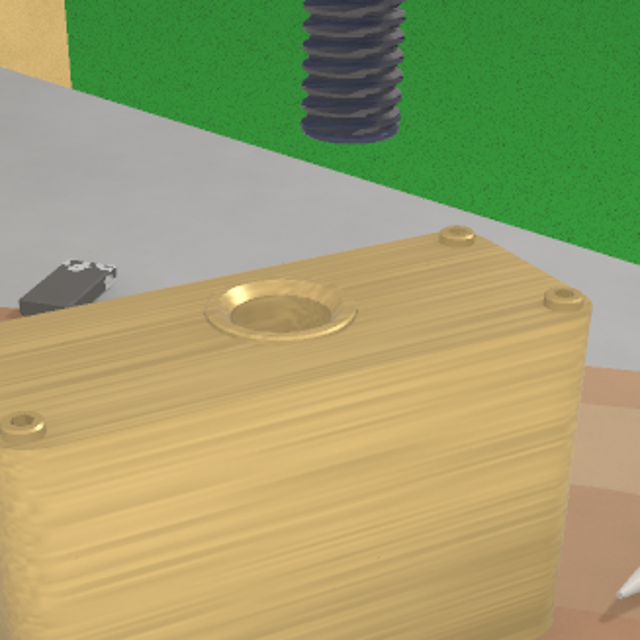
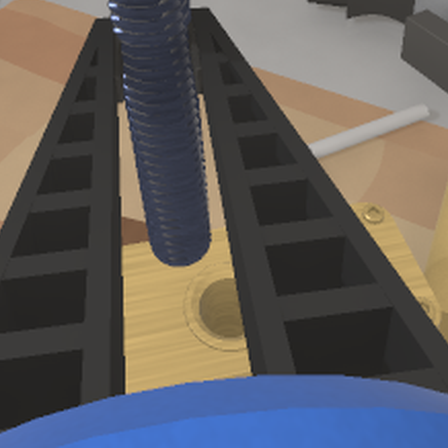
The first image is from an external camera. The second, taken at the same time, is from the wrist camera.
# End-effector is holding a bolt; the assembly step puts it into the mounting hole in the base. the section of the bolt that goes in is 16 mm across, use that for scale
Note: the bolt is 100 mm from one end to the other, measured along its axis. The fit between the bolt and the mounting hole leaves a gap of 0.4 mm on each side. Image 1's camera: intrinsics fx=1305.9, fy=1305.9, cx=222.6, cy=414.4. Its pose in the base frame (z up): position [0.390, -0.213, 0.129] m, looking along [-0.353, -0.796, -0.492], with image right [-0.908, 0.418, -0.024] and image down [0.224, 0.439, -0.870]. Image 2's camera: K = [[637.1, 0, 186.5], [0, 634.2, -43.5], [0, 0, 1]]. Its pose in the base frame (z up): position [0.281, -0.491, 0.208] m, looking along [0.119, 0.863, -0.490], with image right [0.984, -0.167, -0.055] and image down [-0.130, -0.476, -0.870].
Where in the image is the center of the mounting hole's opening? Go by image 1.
[280, 304]
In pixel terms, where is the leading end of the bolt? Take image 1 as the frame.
[349, 131]
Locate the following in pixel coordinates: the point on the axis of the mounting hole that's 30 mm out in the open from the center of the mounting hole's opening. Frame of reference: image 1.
[280, 126]
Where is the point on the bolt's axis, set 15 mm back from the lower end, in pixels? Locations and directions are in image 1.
[353, 33]
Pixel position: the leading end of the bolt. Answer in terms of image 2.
[180, 240]
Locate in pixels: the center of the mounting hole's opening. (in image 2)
[229, 302]
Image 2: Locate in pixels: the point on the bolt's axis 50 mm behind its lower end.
[161, 93]
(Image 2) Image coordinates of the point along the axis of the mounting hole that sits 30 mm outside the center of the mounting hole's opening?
[226, 230]
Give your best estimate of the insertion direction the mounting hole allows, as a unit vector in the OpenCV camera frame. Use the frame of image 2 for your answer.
[0.06, 0.87, 0.49]
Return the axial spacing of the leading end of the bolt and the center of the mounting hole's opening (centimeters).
2.79 cm
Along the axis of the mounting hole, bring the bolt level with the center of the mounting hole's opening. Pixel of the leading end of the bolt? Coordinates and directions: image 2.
[186, 306]
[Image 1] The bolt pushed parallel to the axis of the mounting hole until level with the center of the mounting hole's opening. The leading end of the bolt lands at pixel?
[345, 294]
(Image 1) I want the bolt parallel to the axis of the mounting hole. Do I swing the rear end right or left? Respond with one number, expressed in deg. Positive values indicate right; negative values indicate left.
-1
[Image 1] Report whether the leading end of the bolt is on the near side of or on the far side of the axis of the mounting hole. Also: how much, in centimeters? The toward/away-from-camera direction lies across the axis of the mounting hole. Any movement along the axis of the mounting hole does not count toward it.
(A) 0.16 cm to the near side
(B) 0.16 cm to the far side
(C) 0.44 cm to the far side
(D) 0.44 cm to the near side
C
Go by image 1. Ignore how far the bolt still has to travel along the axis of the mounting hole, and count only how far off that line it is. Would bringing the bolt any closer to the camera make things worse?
No
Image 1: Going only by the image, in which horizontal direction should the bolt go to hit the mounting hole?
Leftward
